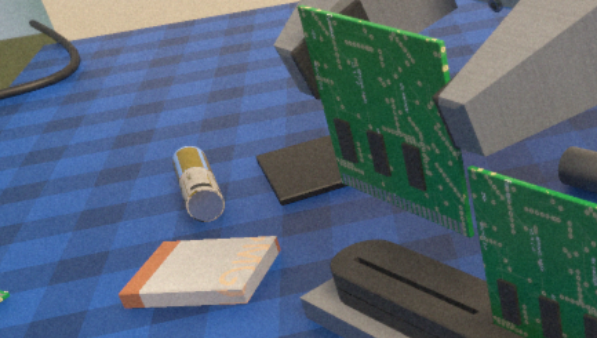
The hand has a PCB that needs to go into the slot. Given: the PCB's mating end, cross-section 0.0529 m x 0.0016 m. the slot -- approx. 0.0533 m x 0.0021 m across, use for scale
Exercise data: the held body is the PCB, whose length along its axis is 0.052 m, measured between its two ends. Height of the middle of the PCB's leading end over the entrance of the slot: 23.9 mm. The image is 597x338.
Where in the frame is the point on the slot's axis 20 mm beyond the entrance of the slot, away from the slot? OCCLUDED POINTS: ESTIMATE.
(398, 224)
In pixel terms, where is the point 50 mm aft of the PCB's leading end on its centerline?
(366, 28)
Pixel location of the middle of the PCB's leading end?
(404, 208)
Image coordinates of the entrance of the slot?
(412, 283)
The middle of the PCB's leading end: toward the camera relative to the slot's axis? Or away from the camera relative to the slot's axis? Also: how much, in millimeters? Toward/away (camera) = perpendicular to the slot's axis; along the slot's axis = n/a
Away, 1.0 mm
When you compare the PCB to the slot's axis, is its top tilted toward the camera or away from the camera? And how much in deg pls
Toward, 3 degrees
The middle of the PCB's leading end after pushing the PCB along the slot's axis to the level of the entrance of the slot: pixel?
(420, 280)
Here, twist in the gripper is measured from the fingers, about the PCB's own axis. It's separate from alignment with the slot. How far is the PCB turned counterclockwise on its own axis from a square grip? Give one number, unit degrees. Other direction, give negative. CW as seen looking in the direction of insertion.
0
